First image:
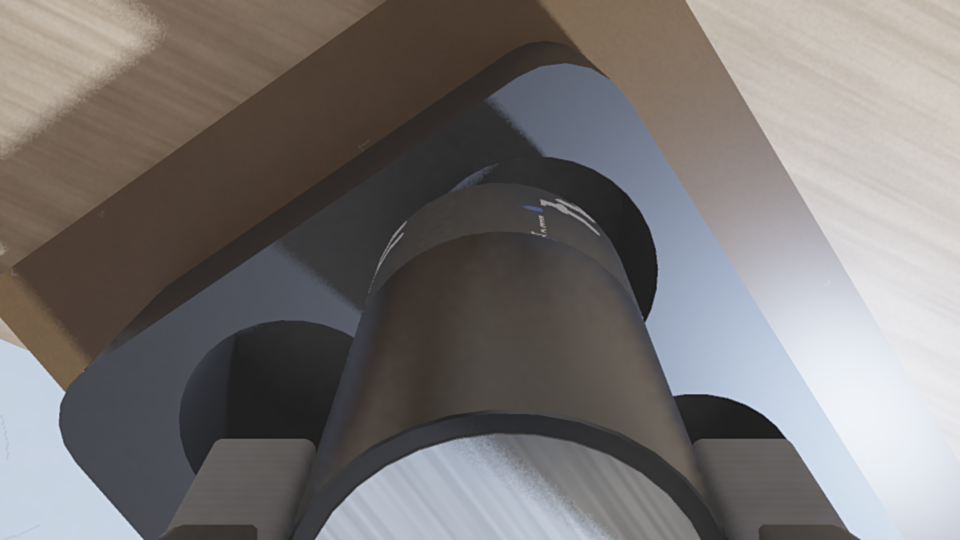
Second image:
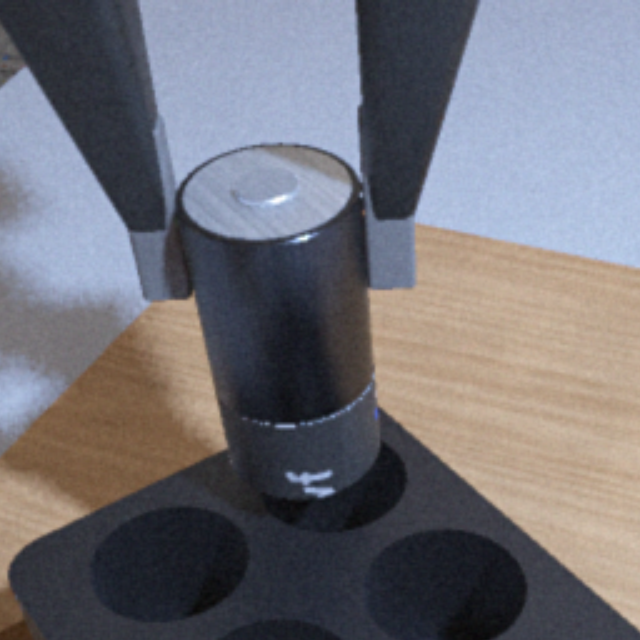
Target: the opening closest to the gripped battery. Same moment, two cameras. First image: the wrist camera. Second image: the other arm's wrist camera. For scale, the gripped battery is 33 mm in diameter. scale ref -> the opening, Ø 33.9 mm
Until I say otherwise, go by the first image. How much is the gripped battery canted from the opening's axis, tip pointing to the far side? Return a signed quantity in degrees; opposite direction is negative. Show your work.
If it were straight, the gripped battery would be seen about 19° from end-on
It's seen about 21° from end-on
Its tail end leans 21 - 19 = 2° to the far side, so its tip points to the near side
So: -2

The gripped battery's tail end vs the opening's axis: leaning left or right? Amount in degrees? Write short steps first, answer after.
Tip at (499, 307)
30 mm back along its center line: (502, 416)
If it were straight, that would be at (505, 406)
The difference has a component of 4.2 px left
At about 10.01 px/mm, that's 4.2 / 10.01 = 0.4 mm
Its tail end leans asin(0.4 / 30) = 1° that way, so its tip points right
So: left, 1 degree

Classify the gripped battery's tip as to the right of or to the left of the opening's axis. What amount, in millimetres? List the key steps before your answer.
Tip at (499, 307), opening at (535, 277)
Gap along the axis ≈ 10.8 mm
Pushed straight in, it lands at (498, 281)
Its miss has a component of 37.6 px left
Scale that way ≈ 7.22 px/mm
Offset = 37.6 / 7.22 = 5.2 mm
So: left, 5.2 mm
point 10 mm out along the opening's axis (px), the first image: (539, 300)
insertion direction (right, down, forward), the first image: [0.00, -0.29, 0.96]
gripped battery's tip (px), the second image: (304, 445)
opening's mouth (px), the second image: (332, 479)
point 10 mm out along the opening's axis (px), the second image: (328, 445)
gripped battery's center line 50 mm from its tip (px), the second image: (275, 244)
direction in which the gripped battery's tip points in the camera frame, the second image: [0.04, 0.63, 0.78]
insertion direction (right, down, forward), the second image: [0.03, 0.66, 0.75]
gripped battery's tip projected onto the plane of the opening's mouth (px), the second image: (309, 482)
